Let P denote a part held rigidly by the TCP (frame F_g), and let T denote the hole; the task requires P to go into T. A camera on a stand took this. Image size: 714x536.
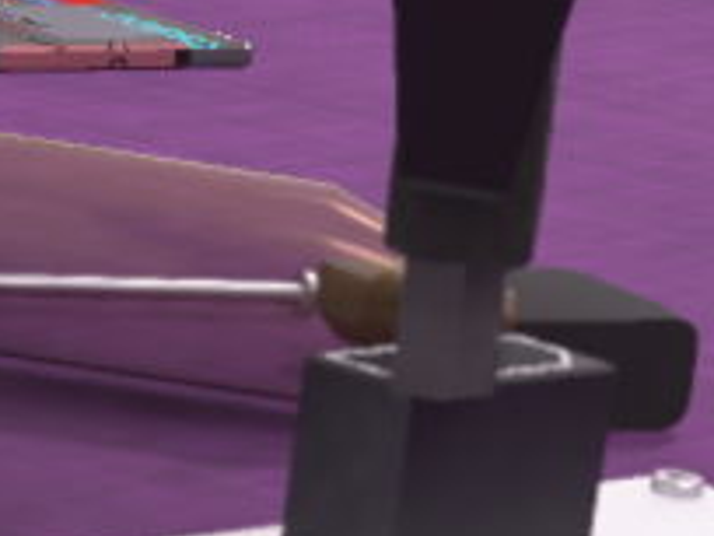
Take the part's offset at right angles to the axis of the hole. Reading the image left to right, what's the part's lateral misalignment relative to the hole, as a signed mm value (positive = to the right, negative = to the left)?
-1 mm
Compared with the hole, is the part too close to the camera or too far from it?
Too close
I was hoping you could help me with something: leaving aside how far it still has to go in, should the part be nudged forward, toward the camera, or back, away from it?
back
